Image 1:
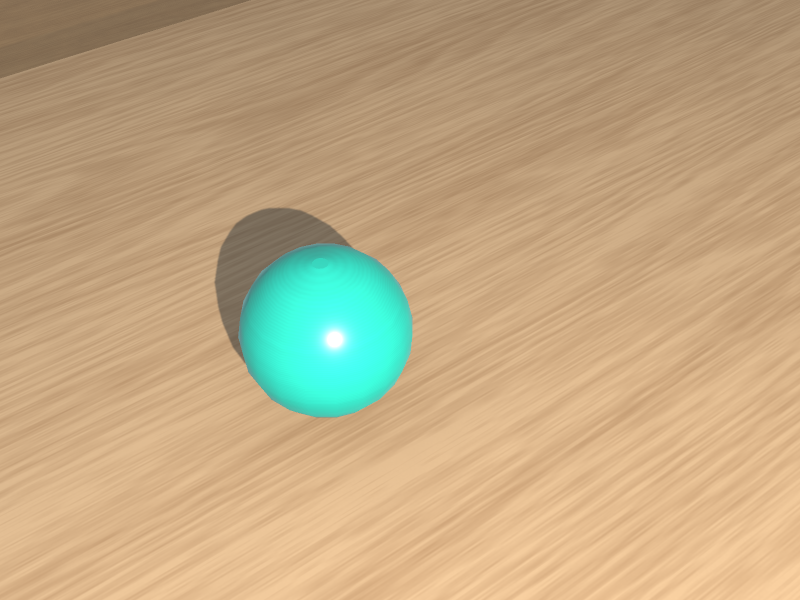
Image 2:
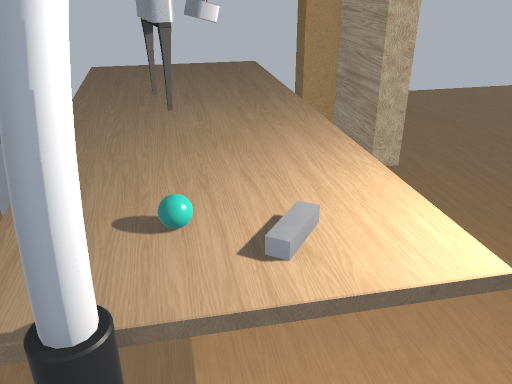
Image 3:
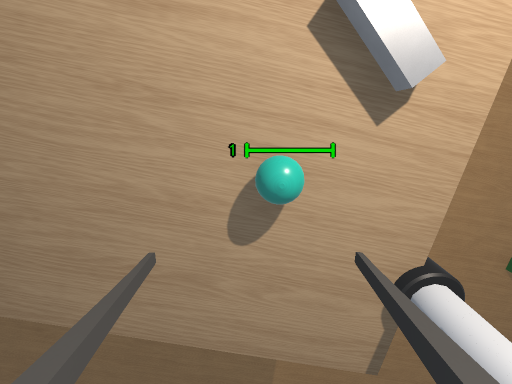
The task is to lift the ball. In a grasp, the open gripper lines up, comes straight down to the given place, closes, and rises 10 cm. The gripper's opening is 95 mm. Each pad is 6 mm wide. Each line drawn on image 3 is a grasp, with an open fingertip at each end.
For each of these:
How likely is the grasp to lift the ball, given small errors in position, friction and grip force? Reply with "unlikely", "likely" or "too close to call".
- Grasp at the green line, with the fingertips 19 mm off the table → unlikely
